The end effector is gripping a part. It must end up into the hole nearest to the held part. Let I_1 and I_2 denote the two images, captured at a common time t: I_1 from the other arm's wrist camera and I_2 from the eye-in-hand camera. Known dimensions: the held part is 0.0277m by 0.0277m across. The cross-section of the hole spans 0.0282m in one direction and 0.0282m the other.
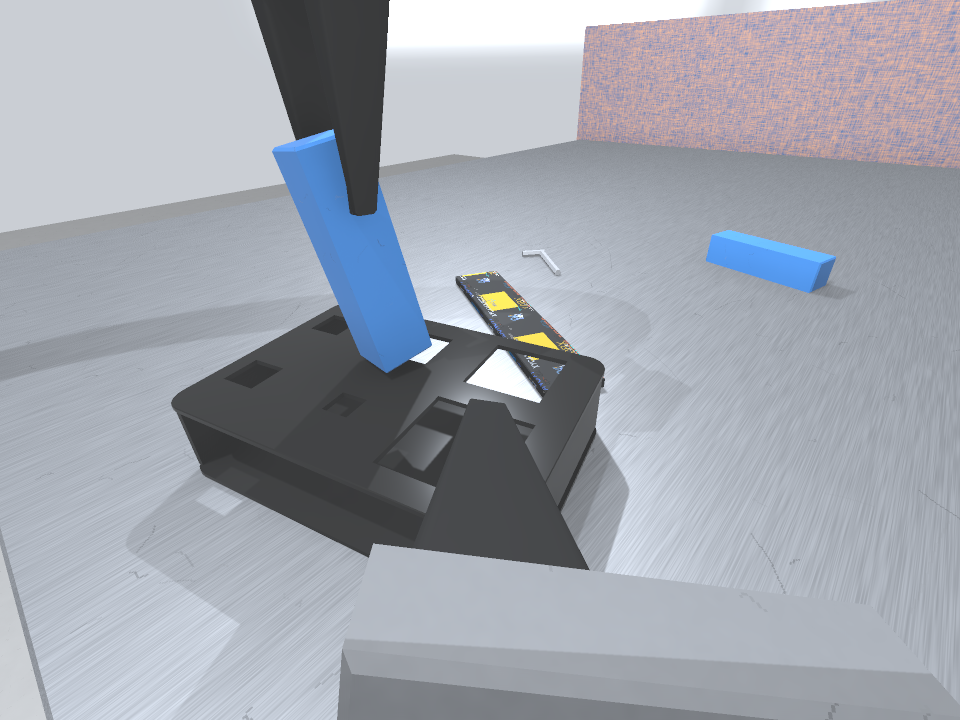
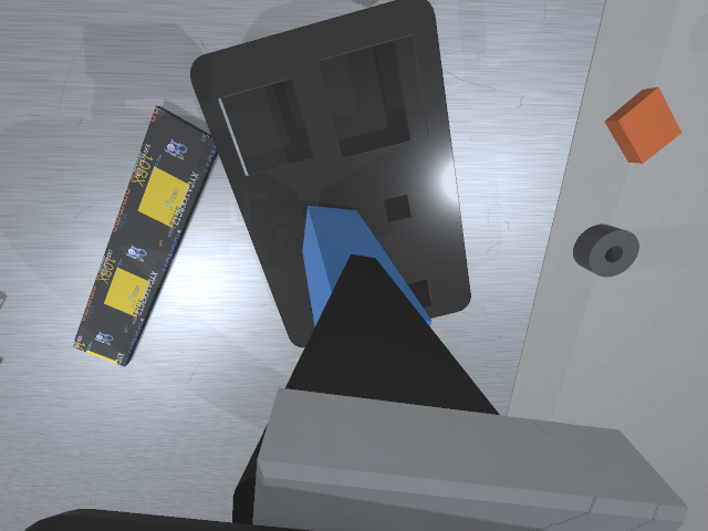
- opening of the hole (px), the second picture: (300, 233)

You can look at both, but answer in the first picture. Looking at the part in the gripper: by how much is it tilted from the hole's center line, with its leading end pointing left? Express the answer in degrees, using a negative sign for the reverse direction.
-11

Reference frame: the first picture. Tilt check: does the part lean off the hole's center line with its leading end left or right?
right
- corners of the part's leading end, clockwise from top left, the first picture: (364, 356), (404, 333), (429, 347), (387, 372)
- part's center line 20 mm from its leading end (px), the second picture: (334, 244)

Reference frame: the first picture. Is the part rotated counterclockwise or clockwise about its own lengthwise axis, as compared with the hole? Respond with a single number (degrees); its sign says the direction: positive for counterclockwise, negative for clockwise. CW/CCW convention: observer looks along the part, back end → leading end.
-23

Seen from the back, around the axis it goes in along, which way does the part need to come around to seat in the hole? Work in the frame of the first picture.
Counterclockwise
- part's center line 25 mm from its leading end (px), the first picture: (380, 309)
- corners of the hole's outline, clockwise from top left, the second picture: (269, 217), (316, 204), (330, 249), (285, 261)

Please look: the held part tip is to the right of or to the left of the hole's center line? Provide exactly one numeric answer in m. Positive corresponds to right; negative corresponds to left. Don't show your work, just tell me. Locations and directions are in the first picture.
-0.0114
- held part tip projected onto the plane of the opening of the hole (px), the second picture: (329, 228)
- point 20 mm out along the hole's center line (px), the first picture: (414, 312)
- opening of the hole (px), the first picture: (417, 345)

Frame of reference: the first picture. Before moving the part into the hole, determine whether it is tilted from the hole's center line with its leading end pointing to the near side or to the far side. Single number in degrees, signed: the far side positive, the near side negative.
1
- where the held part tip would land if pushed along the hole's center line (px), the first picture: (397, 360)
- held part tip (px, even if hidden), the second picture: (329, 230)
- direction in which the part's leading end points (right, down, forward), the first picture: [0.21, 0.81, 0.55]
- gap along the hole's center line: 0.0051 m

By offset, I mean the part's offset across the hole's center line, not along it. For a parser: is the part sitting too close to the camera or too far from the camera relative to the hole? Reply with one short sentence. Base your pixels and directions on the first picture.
It is too close to the camera.
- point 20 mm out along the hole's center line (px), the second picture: (296, 244)
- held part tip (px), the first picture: (396, 351)
